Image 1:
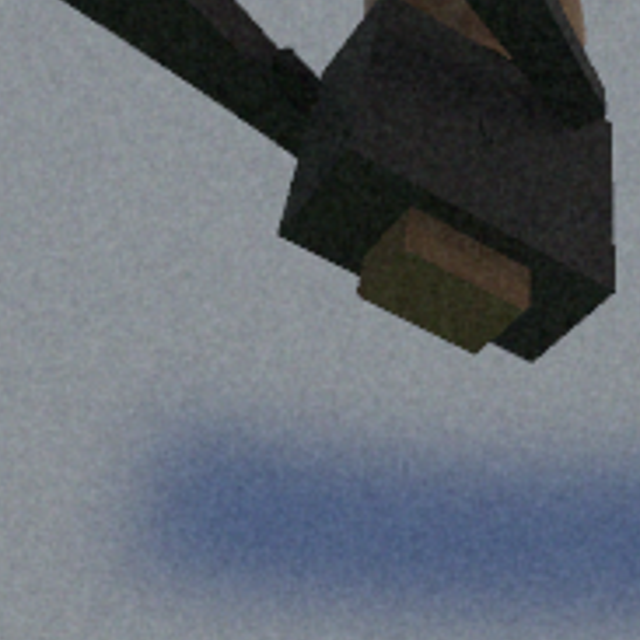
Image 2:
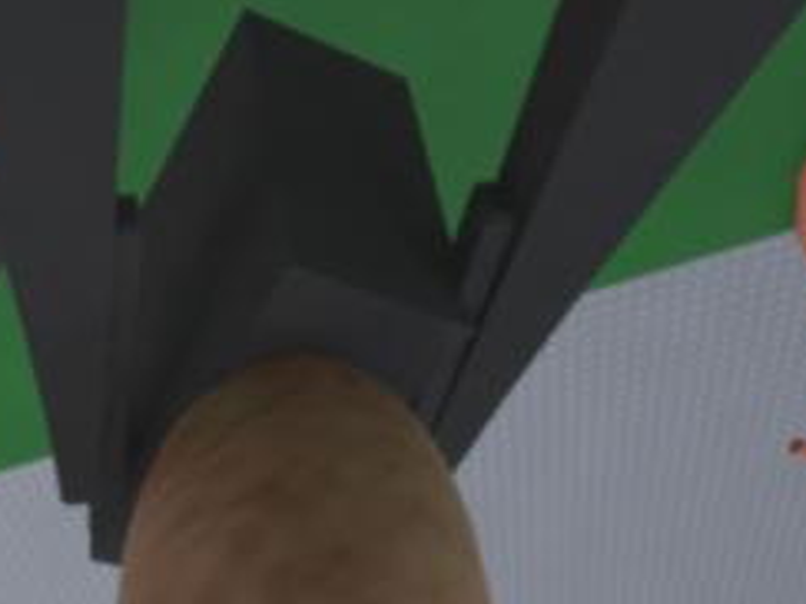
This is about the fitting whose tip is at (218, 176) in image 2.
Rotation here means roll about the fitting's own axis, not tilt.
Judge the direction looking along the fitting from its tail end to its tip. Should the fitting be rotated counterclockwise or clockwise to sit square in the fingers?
counterclockwise
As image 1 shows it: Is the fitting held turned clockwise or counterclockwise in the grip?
counterclockwise
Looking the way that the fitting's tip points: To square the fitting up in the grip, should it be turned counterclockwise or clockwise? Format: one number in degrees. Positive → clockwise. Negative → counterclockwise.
-22
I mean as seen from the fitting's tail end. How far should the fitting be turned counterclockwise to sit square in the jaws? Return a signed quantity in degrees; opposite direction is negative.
22
